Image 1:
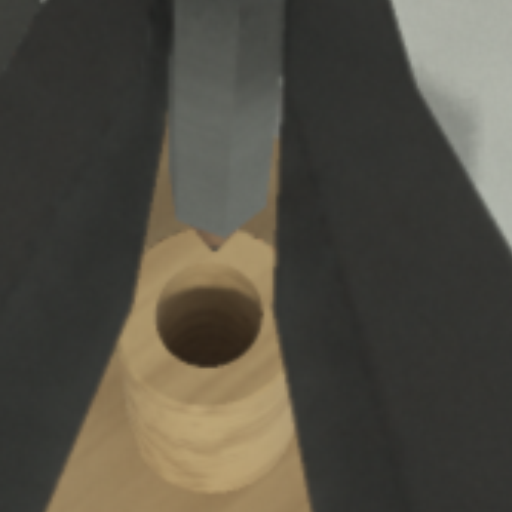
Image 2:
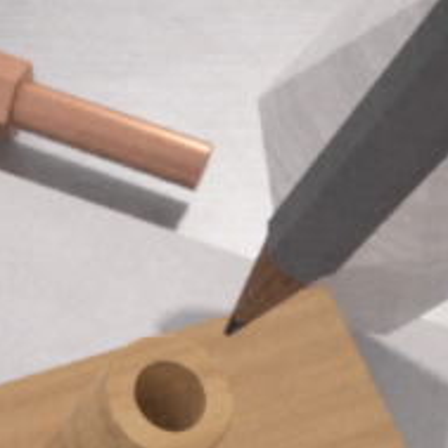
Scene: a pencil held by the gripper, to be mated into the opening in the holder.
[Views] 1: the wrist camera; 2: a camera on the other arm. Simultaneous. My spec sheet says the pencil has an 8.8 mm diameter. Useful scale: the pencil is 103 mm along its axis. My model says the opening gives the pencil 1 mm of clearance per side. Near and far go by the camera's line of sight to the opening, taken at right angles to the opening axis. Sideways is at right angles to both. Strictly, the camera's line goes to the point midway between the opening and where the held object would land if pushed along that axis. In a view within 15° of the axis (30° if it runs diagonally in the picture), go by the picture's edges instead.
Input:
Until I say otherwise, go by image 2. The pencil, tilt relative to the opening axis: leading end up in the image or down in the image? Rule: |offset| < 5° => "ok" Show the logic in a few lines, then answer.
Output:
Leading end at (227, 333)
30 mm back along its center line: (375, 160)
If it were straight, that would be at (380, 181)
The difference has a component of 18.7 px up in the image
At about 11.14 px/mm, that's 18.7 / 11.14 = 1.7 mm
Its rear end leans asin(1.7 / 30) = 3° that way, so its leading end points down in the image
Answer: ok
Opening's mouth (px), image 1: (209, 314)
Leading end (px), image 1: (214, 246)
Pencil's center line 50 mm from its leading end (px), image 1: (224, 37)
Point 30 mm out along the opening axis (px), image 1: (204, 200)
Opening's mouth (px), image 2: (170, 396)
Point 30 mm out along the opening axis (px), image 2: (281, 288)
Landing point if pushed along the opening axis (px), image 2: (165, 394)
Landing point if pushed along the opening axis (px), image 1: (216, 314)
